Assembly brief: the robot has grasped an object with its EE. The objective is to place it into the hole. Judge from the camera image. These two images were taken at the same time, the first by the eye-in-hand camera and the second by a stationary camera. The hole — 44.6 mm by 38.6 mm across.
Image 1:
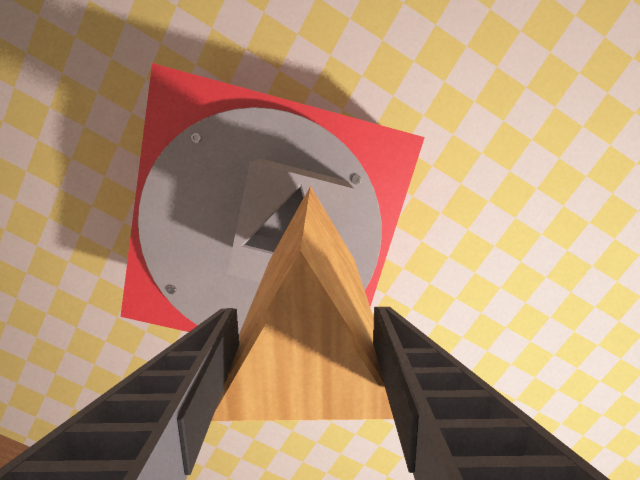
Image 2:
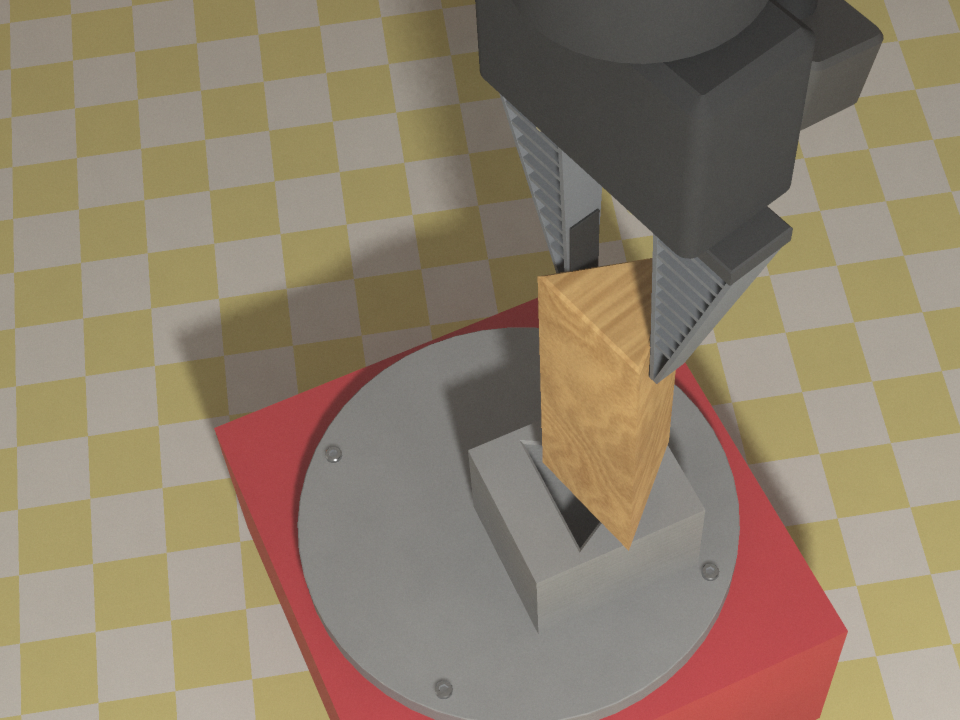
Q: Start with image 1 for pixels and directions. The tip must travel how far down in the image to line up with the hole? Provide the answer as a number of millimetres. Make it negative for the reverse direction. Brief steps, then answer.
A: Tip at [311, 235], hole at [288, 233]
Gap along the axis ≈ 11.8 mm
Pushed straight in, it lands at [311, 229]
Its miss has a component of 3.0 px up in the image
Scale that way ≈ 1.8 px/mm
Offset = 3.0 / 1.8 = 1.7 mm
Answer: +1.7

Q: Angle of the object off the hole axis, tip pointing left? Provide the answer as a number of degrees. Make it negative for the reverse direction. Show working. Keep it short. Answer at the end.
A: Tip at [311, 235]
50 mm back along its center line: [309, 267]
If it were straight, that would be at [309, 267]
The difference has a component of 0.0 px right
At about 2.68 px/mm, that's 0.0 / 2.68 = 0.0 mm
Its tail end leans asin(0.0 / 50) = 0° that way
Answer: 0

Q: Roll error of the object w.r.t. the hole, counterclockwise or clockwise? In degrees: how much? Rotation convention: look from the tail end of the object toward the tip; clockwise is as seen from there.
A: Counterclockwise, 15°

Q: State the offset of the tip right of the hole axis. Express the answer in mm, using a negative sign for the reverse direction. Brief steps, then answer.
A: Tip at [311, 235], hole at [288, 233]
Gap along the axis ≈ 11.8 mm
Pushed straight in, it lands at [311, 229]
Its miss has a component of 23.0 px right
Scale that way ≈ 1.85 px/mm
Offset = 23.0 / 1.85 = 12.4 mm
Answer: +12.4

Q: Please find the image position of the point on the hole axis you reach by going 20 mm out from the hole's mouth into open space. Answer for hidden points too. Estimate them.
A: [285, 242]

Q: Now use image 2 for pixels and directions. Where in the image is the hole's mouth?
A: [585, 479]

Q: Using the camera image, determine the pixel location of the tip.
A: [613, 485]

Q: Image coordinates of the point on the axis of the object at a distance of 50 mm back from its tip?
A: [616, 411]

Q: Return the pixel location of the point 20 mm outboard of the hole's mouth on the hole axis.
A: [585, 451]

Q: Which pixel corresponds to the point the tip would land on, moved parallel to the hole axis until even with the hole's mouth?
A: [612, 501]
